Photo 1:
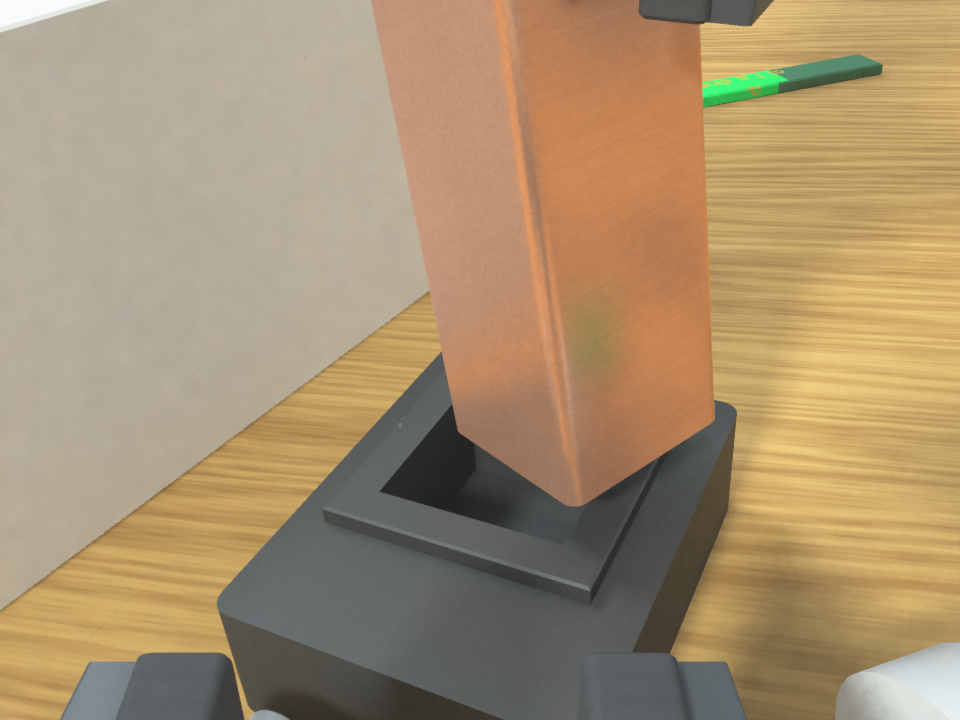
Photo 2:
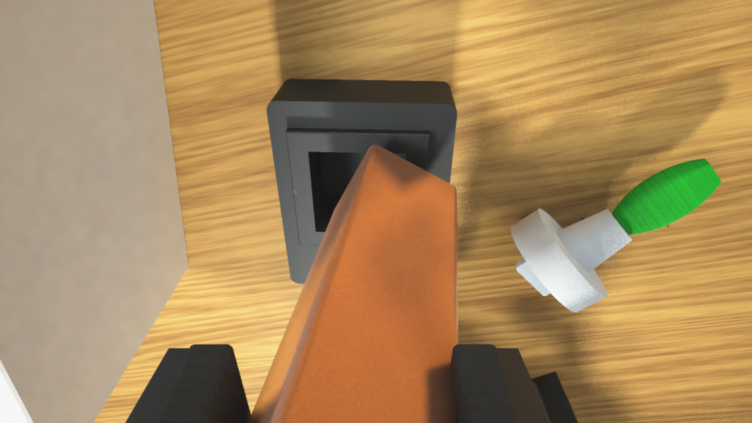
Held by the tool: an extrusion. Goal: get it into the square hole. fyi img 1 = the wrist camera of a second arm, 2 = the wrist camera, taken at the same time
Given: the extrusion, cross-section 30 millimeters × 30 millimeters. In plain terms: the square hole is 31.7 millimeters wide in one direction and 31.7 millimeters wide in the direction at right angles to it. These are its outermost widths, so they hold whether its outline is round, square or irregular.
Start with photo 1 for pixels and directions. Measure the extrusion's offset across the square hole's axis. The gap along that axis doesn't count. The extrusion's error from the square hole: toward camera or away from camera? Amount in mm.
Toward camera, 2.2 mm.

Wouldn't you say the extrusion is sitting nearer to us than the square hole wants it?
Yes

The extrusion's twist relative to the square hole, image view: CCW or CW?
CW

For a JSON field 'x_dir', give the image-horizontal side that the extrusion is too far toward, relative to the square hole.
right

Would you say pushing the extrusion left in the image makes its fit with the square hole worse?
No

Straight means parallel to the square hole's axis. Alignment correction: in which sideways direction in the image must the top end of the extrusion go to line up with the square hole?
Right

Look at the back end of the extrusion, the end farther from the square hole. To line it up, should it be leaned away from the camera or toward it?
Toward it

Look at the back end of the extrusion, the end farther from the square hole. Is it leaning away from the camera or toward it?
Away
